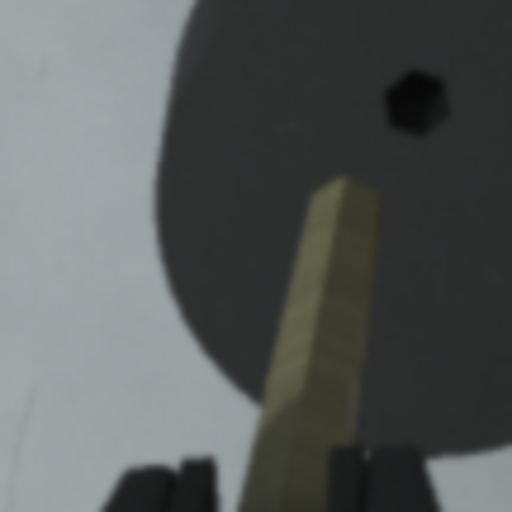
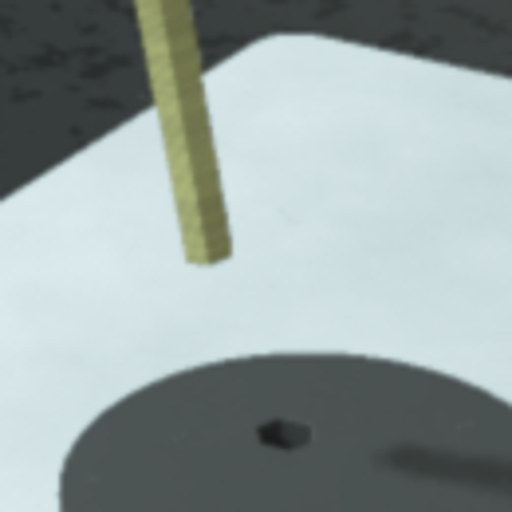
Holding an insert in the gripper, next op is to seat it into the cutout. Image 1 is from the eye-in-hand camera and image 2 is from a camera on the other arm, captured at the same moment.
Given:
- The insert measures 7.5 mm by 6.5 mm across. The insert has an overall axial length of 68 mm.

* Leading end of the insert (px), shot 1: [347, 209]
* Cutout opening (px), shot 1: [419, 103]
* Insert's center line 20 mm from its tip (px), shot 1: [327, 313]
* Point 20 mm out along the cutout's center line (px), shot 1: [439, 168]
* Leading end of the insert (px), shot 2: [209, 254]
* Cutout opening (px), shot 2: [285, 433]
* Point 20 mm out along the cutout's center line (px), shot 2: [285, 310]
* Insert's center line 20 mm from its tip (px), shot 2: [185, 125]
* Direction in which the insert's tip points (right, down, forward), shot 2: [0.21, 0.88, 0.42]
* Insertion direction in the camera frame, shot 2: [0.06, 0.90, 0.43]
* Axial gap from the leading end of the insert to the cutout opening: 28.5 mm
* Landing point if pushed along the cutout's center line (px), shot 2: [213, 431]
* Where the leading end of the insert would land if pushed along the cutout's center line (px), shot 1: [332, 108]
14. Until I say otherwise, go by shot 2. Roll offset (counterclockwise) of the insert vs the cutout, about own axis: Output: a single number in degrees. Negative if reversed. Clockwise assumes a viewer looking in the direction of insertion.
-6
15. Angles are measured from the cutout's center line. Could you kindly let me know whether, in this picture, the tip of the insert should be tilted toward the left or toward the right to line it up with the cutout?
The tip should be tilted toward the left.
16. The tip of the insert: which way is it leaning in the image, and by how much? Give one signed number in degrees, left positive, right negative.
-8°
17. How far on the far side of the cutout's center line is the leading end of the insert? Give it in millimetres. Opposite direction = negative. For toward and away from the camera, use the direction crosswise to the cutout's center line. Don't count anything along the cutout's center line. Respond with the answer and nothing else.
0.5
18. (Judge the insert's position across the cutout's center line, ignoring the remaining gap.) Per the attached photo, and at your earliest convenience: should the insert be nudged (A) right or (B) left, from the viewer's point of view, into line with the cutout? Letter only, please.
A
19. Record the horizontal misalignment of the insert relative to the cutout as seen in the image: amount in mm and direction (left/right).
10.2 mm left
